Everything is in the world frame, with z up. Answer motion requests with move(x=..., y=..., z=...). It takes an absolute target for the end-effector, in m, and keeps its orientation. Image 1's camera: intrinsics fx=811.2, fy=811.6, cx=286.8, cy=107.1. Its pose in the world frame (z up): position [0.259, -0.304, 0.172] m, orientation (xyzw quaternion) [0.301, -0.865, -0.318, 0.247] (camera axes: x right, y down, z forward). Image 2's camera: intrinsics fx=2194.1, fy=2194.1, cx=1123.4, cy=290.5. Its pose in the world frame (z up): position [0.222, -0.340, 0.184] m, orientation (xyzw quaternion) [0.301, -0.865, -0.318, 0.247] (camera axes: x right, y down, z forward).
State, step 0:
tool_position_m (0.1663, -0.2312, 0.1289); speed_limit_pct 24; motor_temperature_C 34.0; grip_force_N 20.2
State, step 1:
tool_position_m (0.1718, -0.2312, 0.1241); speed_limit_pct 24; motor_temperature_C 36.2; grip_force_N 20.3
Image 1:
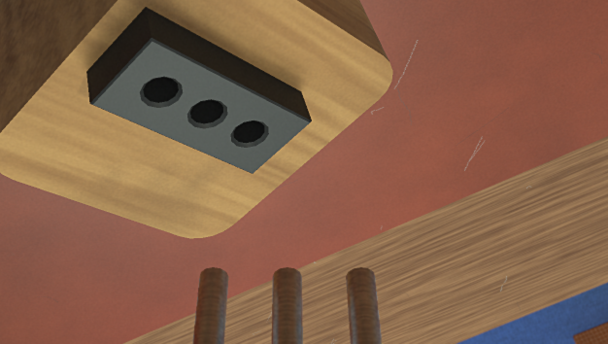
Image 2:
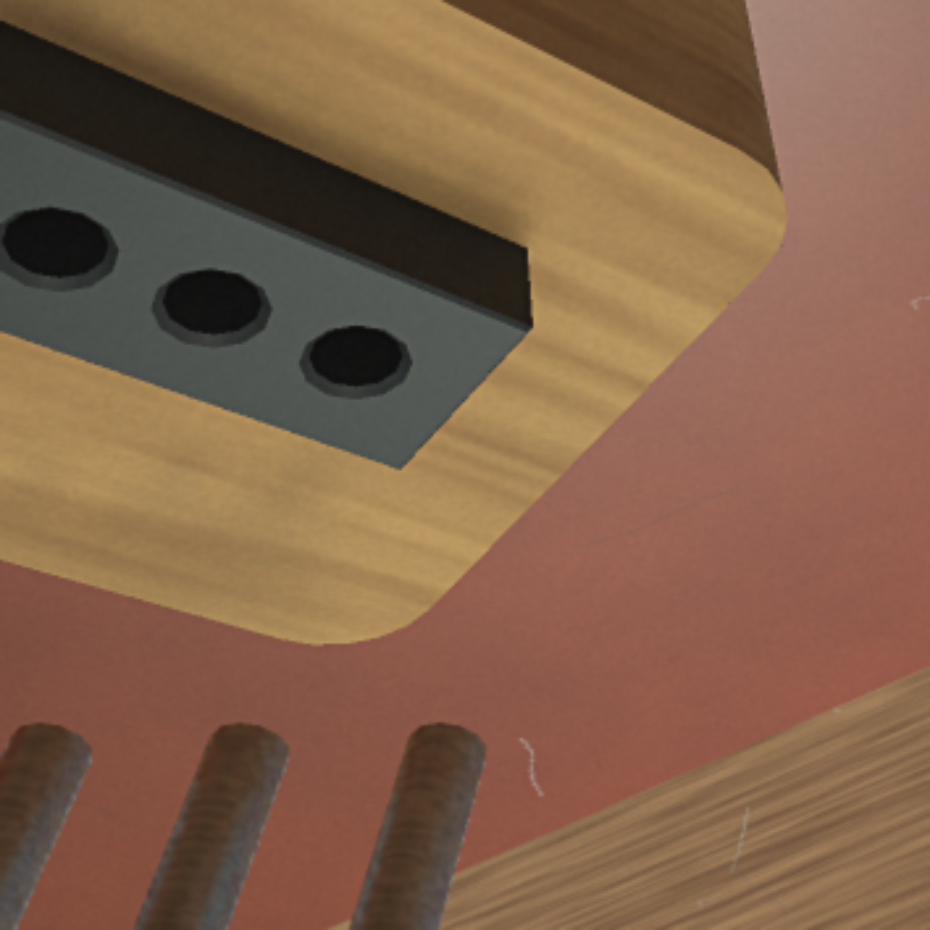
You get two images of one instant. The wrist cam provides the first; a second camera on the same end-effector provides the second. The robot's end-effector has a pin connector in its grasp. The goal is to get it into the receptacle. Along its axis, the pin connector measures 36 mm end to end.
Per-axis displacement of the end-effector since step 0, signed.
(0.0055, 0.0000, -0.0048)

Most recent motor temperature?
36.2 C
